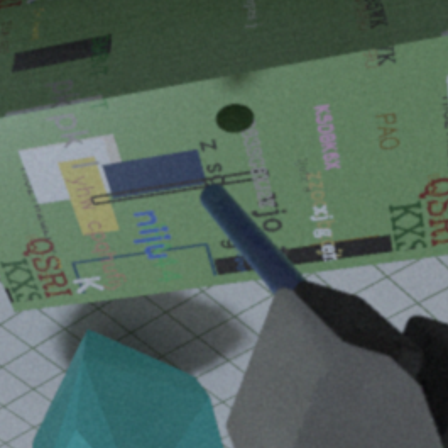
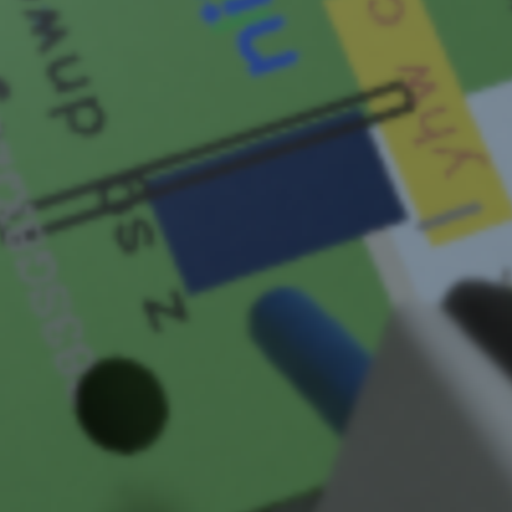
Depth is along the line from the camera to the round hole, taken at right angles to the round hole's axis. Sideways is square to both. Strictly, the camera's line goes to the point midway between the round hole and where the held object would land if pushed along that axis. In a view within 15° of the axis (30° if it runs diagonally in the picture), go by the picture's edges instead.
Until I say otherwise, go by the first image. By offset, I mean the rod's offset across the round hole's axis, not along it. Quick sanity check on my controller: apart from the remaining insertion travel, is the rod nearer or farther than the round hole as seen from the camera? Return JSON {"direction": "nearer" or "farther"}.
{"direction": "farther"}
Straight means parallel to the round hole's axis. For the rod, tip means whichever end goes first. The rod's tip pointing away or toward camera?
away
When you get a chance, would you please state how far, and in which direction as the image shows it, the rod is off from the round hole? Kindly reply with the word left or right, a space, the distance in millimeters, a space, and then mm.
left 3.9 mm
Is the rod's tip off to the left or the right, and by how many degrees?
The left, 14.7°
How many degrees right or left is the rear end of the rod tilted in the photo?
14.7° right.
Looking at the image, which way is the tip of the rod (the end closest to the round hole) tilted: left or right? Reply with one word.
left
